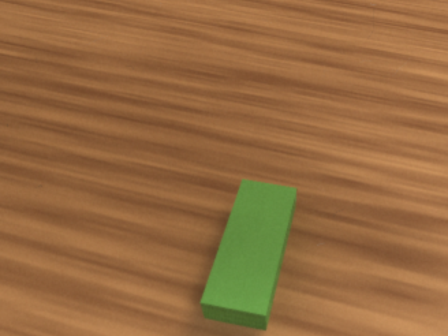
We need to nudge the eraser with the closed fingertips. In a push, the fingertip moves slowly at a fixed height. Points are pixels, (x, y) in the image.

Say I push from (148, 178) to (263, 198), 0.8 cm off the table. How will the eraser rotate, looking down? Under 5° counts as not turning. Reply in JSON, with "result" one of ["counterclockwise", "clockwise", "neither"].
{"result": "clockwise"}
